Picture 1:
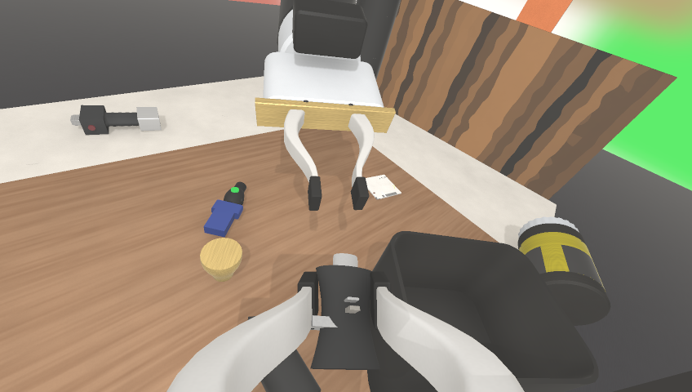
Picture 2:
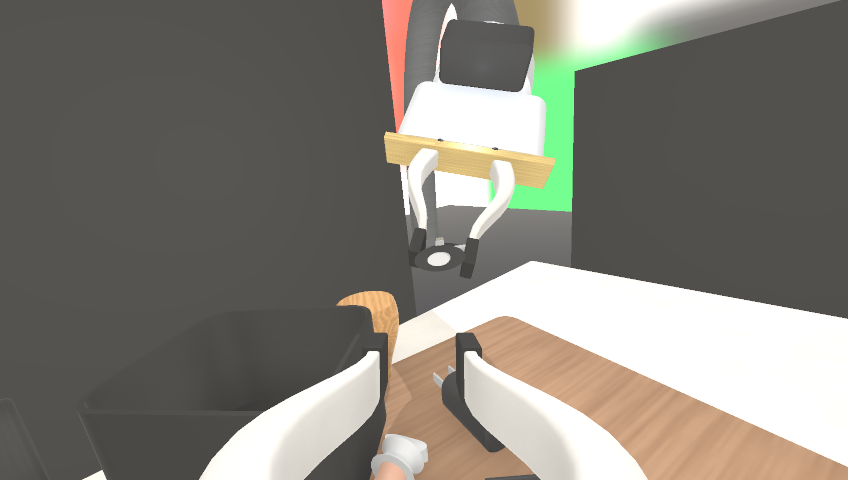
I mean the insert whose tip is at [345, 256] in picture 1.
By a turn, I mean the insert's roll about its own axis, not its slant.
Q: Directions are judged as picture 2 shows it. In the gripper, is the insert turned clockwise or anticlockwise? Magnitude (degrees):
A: Anticlockwise, 19°
